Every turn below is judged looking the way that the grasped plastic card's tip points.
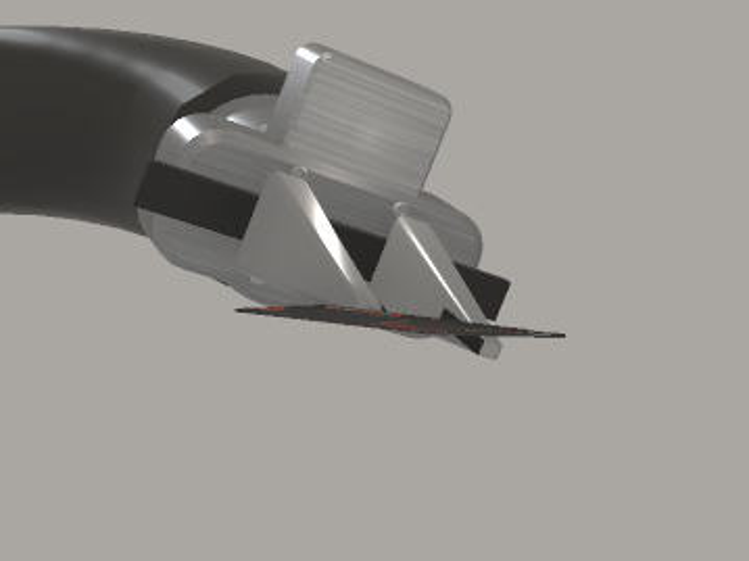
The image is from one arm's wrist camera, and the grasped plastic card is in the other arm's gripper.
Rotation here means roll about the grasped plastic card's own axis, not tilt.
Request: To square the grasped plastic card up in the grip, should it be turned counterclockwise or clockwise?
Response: counterclockwise
